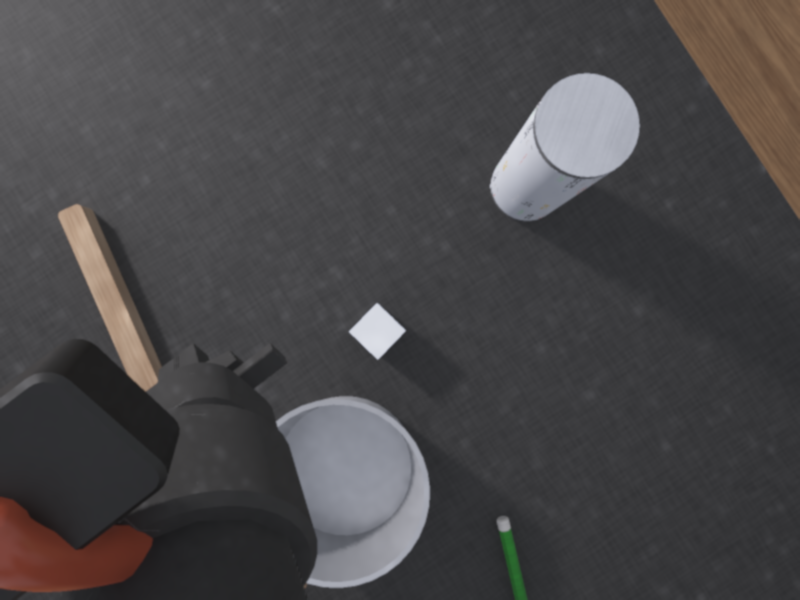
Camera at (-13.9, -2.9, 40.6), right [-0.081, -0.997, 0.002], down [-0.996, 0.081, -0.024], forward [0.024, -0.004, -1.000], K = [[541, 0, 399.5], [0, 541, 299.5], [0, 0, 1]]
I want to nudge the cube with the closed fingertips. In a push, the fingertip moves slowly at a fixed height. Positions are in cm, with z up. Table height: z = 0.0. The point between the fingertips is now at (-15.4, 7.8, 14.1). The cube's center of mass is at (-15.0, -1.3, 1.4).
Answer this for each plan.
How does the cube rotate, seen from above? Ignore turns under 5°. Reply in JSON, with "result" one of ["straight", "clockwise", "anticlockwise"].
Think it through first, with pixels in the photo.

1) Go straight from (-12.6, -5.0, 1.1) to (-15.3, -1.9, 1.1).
Center of mass: (378, 330)
Path: (426, 293) to (387, 333)
Looking along the push, its line passes 0.6 cm left of the center of mass.
Pushing on the left turns it clockwise.
Answer: {"result": "clockwise"}
